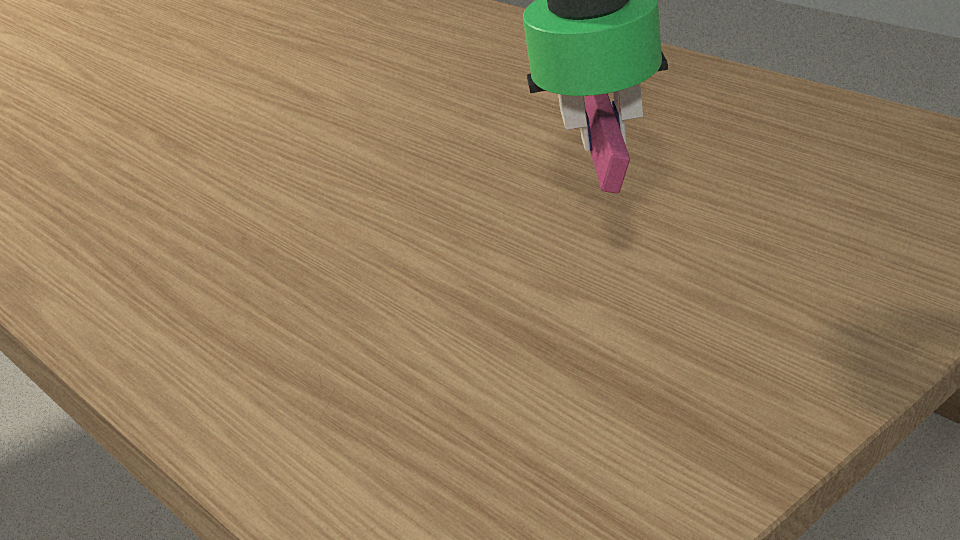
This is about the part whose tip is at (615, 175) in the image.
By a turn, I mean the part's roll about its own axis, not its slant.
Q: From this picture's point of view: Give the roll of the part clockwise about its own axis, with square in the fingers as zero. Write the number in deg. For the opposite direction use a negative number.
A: 20
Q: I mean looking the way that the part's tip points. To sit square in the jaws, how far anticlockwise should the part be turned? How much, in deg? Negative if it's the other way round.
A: -20
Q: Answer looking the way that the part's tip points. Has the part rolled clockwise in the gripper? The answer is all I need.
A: no
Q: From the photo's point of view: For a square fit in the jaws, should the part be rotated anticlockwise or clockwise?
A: anticlockwise
